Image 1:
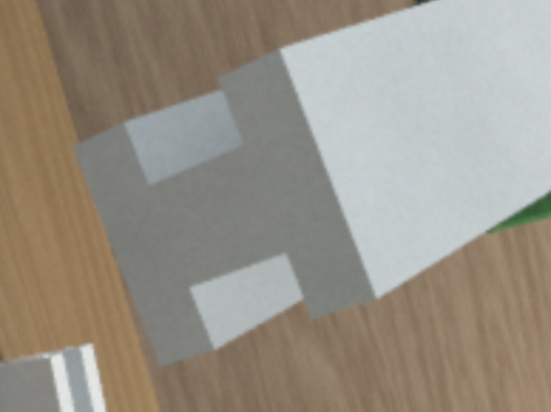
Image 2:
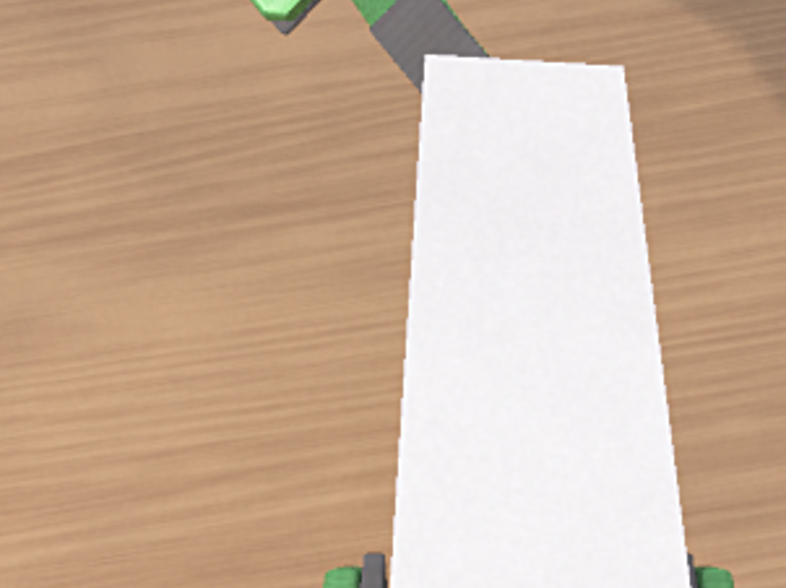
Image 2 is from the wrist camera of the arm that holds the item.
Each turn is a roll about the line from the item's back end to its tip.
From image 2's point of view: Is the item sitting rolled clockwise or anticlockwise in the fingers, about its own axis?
Clockwise
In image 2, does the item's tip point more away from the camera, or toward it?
Away
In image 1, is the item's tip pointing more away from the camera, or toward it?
Toward
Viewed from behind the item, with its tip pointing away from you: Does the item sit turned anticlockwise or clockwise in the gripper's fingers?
Clockwise
